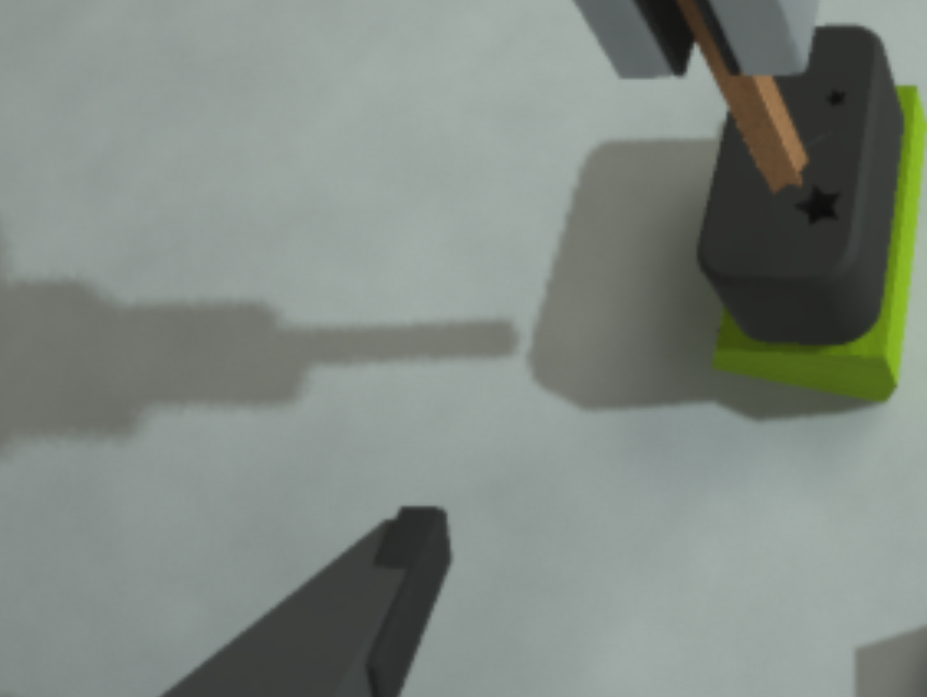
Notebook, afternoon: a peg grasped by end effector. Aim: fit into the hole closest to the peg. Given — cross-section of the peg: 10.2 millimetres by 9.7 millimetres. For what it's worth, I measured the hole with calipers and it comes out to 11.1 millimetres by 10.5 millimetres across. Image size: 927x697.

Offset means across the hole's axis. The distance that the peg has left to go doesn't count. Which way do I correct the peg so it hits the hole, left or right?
right
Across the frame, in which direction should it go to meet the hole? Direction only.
right
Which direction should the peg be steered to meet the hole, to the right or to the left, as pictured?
It should be steered to the right.
